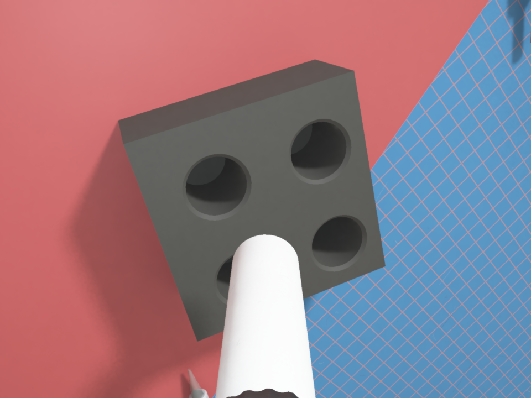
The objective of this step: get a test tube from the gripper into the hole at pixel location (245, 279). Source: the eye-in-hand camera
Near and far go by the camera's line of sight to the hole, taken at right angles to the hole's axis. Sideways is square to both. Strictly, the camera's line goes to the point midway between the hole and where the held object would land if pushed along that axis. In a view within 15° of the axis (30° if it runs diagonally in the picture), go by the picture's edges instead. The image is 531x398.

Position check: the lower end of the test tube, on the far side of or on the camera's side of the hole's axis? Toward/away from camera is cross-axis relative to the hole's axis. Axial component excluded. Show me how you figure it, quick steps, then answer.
Tip at [265, 263], hole at [245, 279]
Gap along the axis ≈ 36.0 mm
Pushed straight in, it lands at [241, 226]
Its miss has a component of 47.4 px towards the camera
Scale that way ≈ 1.86 px/mm
Offset = 47.4 / 1.86 = 25.5 mm
Final answer: Camera's side

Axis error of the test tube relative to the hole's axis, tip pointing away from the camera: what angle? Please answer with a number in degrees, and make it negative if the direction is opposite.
8
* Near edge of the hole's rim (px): [232, 258]
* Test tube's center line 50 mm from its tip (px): [265, 342]
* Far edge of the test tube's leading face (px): [277, 286]
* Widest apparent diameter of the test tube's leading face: 59 px
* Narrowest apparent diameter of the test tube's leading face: 52 px
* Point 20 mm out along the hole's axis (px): [257, 302]
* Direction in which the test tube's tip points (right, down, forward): [0.00, -0.36, 0.93]
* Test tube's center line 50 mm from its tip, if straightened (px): [314, 339]
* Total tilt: 17 deg
